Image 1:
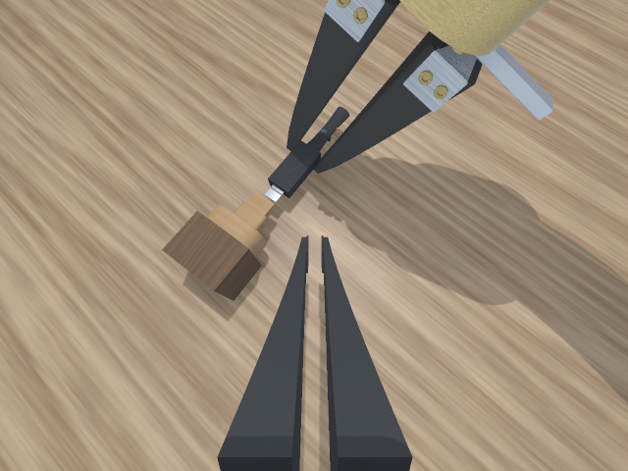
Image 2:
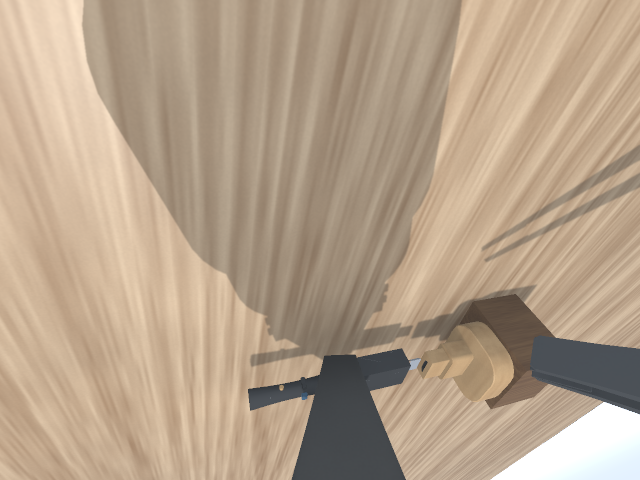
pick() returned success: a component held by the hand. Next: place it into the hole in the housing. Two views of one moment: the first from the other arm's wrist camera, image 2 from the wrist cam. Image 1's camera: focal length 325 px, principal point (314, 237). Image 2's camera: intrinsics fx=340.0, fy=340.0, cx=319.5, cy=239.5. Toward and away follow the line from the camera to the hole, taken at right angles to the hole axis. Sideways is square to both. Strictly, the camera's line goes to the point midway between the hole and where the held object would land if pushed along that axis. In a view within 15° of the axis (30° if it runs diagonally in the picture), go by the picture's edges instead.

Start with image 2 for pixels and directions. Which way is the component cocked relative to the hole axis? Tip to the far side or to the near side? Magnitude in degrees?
0°

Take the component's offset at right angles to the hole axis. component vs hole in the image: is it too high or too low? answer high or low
high
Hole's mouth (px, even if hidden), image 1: (265, 200)
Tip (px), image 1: (270, 198)
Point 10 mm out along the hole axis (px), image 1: (275, 188)
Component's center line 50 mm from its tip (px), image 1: (317, 143)
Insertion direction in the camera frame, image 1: [-0.59, 0.77, -0.24]
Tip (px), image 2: (417, 362)
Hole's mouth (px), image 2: (424, 365)
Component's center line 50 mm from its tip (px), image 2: (318, 384)
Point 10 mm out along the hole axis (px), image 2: (405, 369)
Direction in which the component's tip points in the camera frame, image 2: [0.96, -0.10, 0.27]
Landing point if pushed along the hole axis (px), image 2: (422, 361)
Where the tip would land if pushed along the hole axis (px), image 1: (267, 202)
